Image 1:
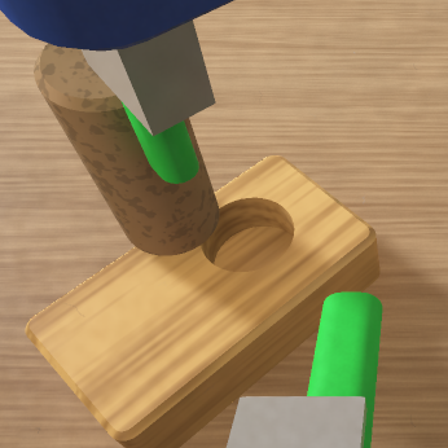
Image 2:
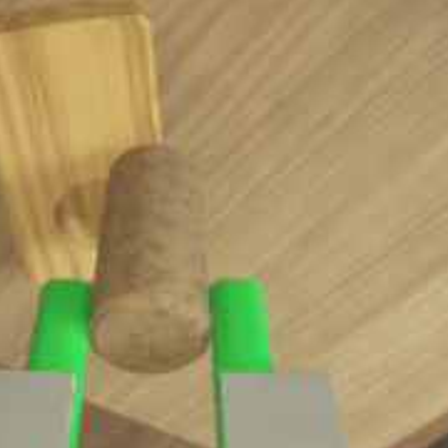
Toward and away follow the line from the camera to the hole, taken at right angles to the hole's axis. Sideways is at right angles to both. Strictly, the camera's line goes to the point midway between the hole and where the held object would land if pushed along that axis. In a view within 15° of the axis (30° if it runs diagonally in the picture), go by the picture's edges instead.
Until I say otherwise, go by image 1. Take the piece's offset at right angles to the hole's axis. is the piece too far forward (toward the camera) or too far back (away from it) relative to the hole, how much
too far back, 14 mm
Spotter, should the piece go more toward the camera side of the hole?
Yes
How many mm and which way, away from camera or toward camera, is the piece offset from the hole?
14 mm away from the camera.
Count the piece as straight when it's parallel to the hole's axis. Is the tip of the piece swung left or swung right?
It's swung left.
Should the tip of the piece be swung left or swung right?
It should be swung right.
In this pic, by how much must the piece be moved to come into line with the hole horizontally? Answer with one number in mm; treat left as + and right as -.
-19 mm
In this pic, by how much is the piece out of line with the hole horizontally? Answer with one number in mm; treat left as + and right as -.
+19 mm
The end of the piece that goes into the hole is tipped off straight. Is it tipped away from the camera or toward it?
away
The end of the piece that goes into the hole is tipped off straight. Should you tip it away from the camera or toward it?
toward
